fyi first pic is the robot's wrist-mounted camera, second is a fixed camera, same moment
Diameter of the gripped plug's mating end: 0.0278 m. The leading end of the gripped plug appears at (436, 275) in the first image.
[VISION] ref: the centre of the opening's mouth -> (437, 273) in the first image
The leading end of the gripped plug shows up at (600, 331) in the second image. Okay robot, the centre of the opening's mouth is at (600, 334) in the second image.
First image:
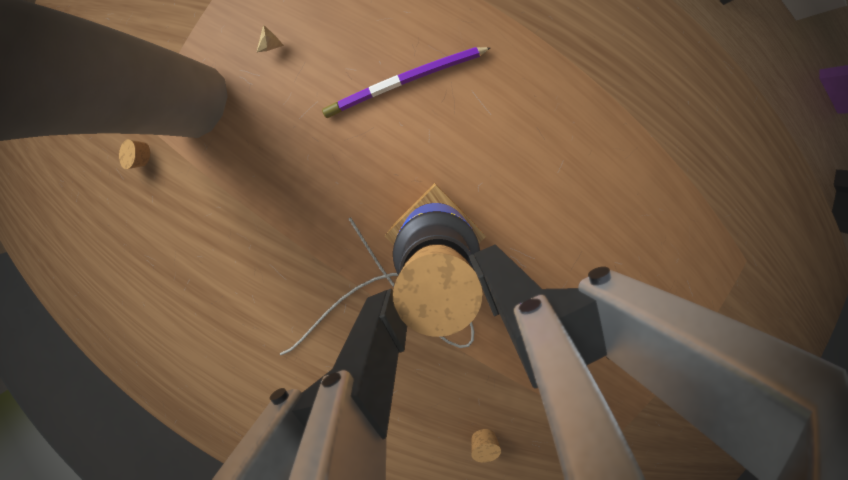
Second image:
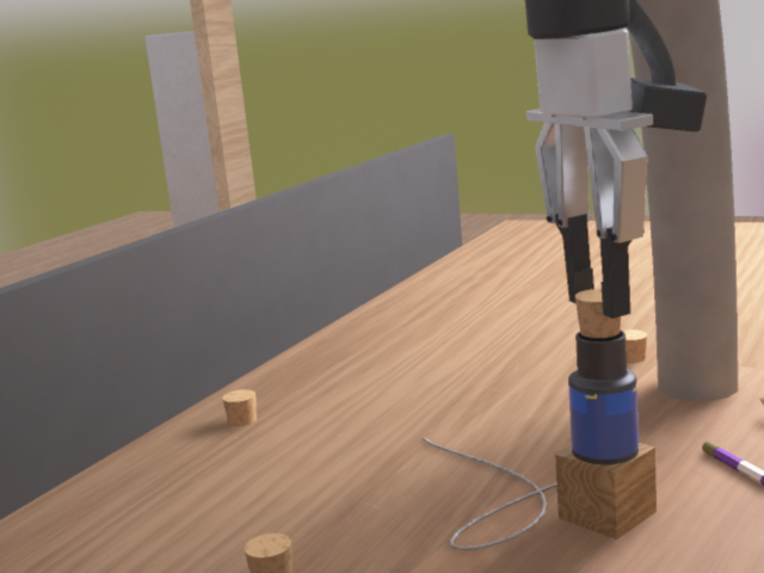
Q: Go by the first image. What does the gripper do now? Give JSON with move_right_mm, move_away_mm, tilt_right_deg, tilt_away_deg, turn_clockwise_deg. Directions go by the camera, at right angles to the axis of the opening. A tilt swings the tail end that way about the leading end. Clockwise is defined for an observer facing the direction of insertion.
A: {"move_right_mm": 0.4, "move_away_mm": -0.2, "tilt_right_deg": 0, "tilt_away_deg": 0, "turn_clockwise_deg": 0}
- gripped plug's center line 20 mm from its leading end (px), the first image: (437, 292)
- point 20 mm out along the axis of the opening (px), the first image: (438, 290)
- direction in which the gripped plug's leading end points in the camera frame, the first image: [0.02, -0.19, 0.98]
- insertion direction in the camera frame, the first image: [0.02, -0.20, 0.98]
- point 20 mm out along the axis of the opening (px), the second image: (599, 304)
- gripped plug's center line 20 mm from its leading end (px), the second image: (599, 301)
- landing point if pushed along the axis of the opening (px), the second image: (600, 334)
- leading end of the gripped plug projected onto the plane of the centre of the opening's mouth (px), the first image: (436, 274)
